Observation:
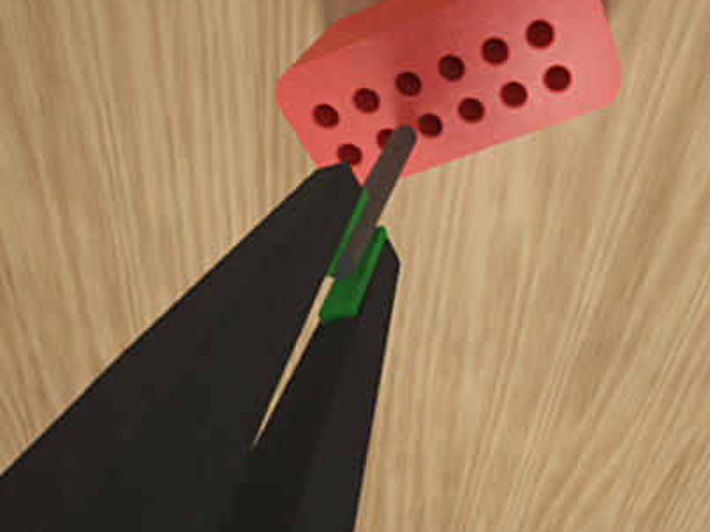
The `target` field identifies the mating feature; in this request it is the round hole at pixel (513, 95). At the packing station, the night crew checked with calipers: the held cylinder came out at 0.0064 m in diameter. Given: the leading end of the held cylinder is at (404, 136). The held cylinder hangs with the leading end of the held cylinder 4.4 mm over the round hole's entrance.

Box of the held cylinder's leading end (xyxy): [392, 124, 417, 147]
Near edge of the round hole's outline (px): (517, 83)
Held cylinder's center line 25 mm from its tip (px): (382, 178)
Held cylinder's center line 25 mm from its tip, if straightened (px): (384, 183)
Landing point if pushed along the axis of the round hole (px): (407, 129)
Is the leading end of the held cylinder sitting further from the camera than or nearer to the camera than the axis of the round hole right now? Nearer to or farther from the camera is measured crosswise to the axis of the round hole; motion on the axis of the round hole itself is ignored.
Further
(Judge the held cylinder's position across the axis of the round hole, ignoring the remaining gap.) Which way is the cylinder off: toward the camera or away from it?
Away from the camera, 18 mm.
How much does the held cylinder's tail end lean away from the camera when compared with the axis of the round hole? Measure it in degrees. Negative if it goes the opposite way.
-2
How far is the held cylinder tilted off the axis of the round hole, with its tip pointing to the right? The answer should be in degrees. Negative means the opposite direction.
2
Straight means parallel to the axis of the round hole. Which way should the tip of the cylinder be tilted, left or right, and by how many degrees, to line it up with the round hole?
Left, 2 degrees
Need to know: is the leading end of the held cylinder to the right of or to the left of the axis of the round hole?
Left
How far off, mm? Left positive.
24 mm
